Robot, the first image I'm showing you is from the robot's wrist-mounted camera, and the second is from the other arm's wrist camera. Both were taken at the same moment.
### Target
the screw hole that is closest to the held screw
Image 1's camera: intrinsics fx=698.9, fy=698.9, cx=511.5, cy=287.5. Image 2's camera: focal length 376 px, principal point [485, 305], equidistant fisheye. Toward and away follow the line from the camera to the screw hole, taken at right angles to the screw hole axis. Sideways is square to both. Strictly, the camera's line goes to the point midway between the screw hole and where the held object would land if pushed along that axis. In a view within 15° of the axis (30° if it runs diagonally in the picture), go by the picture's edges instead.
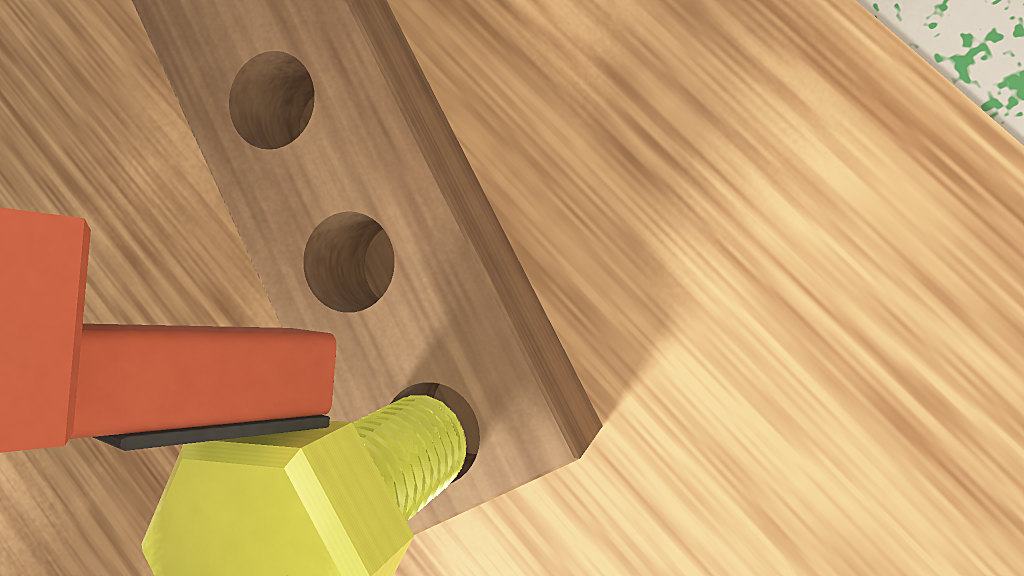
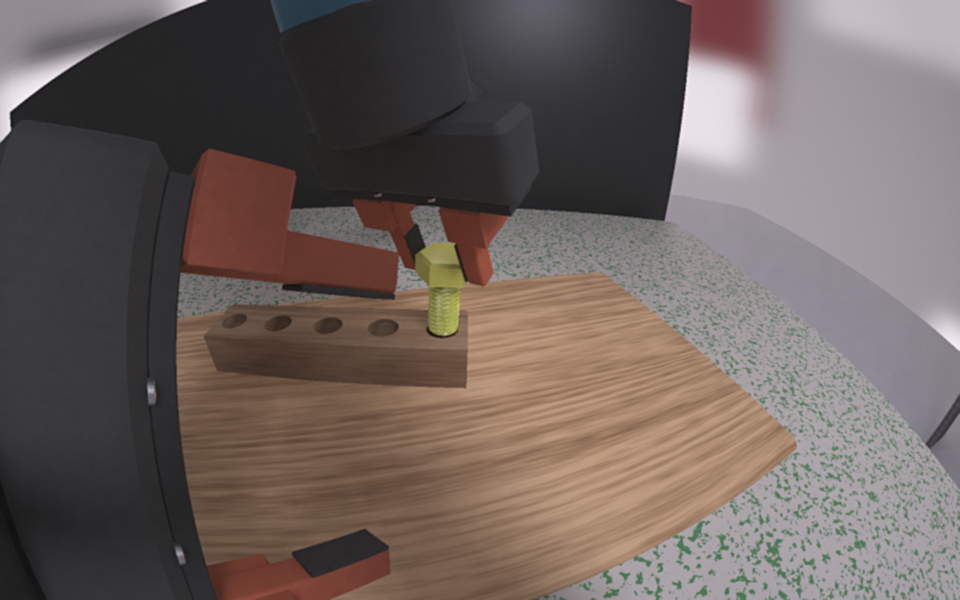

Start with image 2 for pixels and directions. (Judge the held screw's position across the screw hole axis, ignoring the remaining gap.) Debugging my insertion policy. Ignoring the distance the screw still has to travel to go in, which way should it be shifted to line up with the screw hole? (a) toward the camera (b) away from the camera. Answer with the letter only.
b
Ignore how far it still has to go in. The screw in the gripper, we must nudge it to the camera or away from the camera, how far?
Away from the camera, 0.9 mm.
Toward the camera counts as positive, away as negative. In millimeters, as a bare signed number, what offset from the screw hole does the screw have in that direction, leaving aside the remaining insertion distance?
0.9
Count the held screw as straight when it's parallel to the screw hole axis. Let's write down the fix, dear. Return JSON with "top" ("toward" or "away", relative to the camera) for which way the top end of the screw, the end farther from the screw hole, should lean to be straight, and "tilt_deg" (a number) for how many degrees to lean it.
{"top": "away", "tilt_deg": 5}
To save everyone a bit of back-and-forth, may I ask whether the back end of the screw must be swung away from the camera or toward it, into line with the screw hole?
Away
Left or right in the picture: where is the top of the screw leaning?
Right
